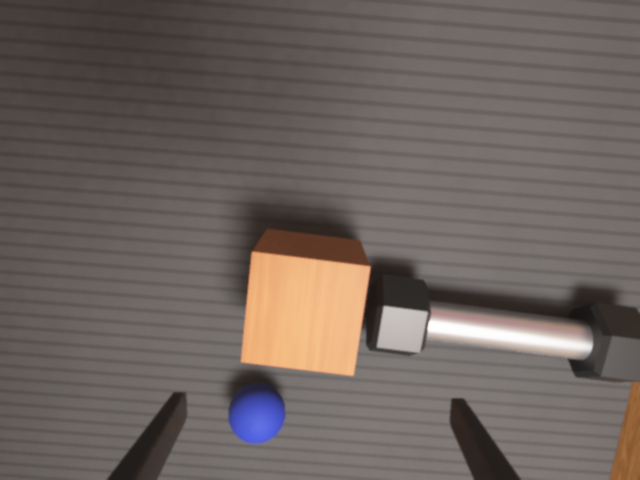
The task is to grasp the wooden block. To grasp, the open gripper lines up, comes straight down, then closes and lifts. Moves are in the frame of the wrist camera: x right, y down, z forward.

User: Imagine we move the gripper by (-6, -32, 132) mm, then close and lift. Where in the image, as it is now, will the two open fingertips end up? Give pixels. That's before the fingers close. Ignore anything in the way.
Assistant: (242, 264) and (372, 267)

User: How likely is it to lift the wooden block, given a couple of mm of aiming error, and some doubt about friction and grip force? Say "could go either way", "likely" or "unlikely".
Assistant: likely

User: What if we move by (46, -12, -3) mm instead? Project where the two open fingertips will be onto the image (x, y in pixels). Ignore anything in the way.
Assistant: (355, 365) and (625, 371)

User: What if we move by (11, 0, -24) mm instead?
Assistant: (205, 442) and (530, 449)

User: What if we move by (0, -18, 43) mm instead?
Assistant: (220, 314) and (417, 319)

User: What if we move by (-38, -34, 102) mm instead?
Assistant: (169, 264) and (316, 267)
